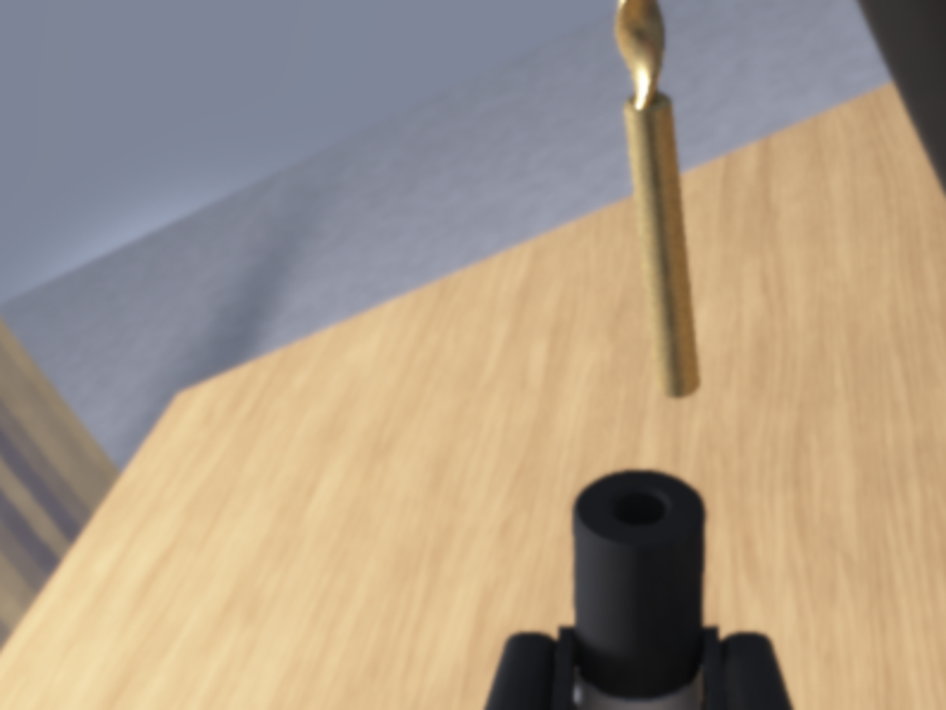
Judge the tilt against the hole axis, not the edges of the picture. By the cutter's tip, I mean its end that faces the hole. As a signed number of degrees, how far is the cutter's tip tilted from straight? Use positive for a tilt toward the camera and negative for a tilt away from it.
-4°
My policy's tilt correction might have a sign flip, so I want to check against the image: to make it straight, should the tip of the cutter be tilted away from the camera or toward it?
The tip should be tilted toward the camera.
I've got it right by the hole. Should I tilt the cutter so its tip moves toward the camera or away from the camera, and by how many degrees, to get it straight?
Tip toward the camera, 4°
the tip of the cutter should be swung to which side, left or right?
left
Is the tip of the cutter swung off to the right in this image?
Yes.
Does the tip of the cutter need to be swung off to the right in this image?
No.
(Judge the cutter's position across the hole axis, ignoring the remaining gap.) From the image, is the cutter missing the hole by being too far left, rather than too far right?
No
